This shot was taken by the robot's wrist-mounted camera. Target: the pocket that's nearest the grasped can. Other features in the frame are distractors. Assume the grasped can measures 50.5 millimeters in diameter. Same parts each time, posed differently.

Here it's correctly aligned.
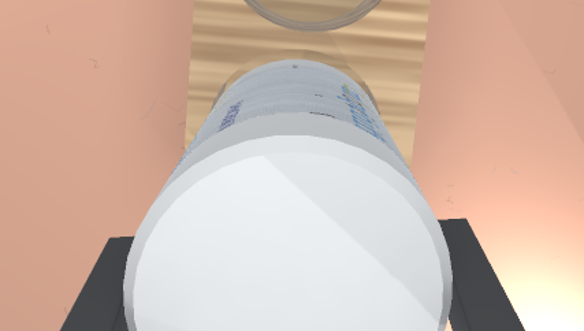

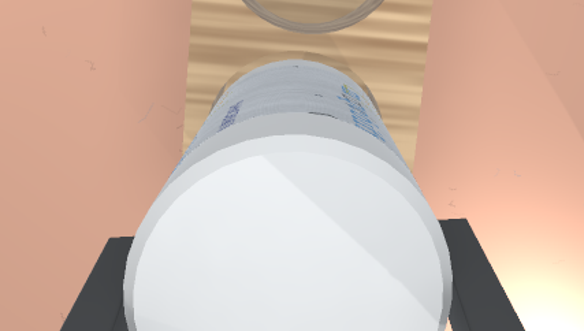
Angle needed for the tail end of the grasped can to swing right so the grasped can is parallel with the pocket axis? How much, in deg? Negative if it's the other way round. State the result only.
0
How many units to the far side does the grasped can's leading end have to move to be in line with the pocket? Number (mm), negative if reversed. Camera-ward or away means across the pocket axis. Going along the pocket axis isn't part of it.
0
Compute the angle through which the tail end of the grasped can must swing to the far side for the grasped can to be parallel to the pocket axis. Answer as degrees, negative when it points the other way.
0
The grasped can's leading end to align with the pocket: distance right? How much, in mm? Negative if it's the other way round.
0
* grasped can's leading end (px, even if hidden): (295, 145)
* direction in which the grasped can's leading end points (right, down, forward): [-0.07, -0.13, 0.99]
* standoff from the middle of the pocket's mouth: 7 mm

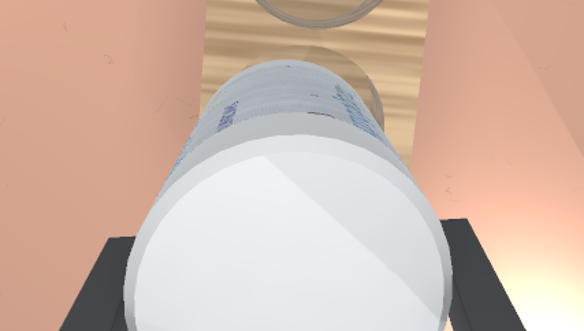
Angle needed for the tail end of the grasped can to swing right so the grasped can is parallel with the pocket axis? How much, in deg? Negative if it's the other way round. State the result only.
-2
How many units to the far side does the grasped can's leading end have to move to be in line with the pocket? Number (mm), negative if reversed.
0
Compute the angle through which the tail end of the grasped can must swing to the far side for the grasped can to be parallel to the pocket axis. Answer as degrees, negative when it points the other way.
0
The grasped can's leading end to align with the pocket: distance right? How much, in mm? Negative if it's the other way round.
5
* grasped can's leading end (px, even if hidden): (286, 146)
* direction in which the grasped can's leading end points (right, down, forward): [-0.11, -0.13, 0.99]
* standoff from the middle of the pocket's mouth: 21 mm

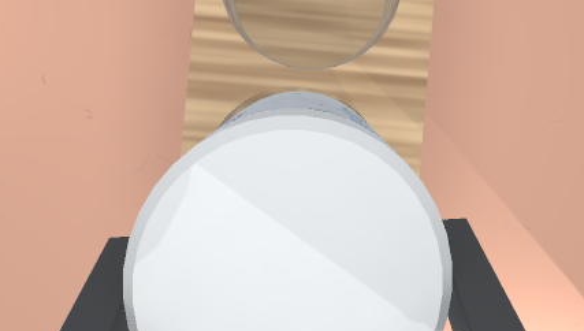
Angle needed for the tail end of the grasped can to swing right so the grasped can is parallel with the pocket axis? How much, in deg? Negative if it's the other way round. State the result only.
0
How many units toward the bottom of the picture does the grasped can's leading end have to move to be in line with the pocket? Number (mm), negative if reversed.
0
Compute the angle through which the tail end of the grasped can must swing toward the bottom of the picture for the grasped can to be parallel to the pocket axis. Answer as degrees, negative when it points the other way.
0
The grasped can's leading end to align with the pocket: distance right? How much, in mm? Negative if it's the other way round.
-1
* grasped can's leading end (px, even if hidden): (298, 179)
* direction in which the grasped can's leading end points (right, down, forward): [-0.06, 0.02, 1.00]
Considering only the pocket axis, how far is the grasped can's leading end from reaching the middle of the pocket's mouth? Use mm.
Can't tell exactly when looking along the axis: roughly 0 to 11 mm. A look from the side would help.

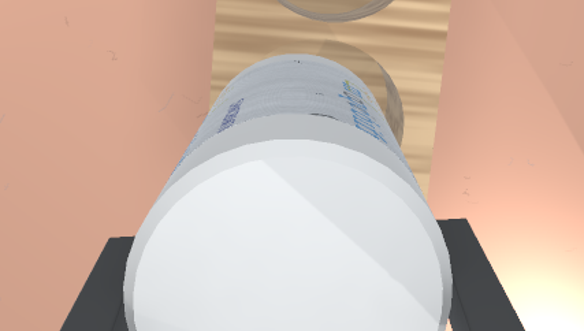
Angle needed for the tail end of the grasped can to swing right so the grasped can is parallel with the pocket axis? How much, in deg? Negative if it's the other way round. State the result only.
0
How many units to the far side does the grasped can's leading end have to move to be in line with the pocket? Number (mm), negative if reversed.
-1
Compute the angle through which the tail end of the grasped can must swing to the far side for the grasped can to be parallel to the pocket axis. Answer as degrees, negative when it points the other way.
-2
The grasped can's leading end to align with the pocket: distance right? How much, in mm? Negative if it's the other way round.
6
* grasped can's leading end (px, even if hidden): (296, 139)
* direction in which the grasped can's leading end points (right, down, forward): [-0.06, -0.16, 0.98]
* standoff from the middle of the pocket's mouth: 11 mm

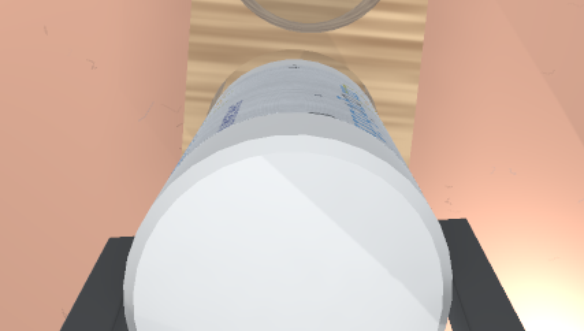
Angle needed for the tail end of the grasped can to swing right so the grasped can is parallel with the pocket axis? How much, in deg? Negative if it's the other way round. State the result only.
0
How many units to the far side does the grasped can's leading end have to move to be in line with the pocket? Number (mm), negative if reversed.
0
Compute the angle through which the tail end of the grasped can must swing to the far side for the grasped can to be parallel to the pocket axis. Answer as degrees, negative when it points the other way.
0
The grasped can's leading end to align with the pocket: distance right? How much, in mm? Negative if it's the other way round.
0
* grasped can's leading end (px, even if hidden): (294, 145)
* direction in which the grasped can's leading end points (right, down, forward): [-0.08, -0.13, 0.99]
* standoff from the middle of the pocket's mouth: 10 mm
